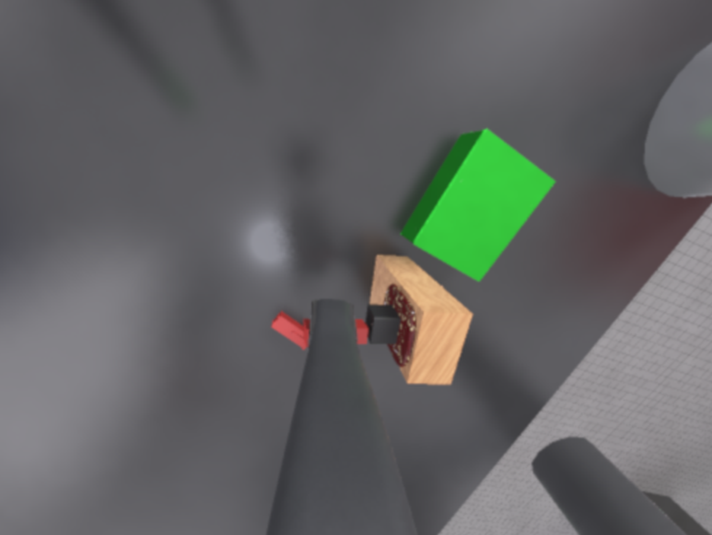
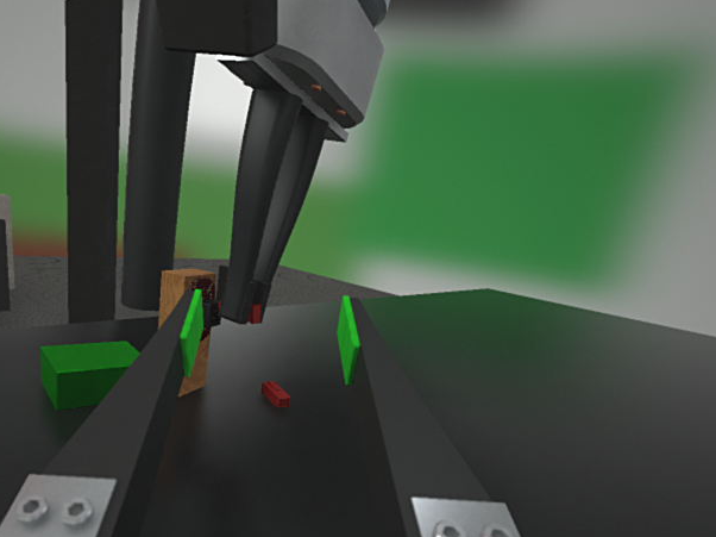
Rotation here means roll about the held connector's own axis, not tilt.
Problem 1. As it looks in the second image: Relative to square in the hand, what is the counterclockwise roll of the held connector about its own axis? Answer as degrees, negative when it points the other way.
9

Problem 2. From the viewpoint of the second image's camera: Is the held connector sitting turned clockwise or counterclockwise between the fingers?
Counterclockwise
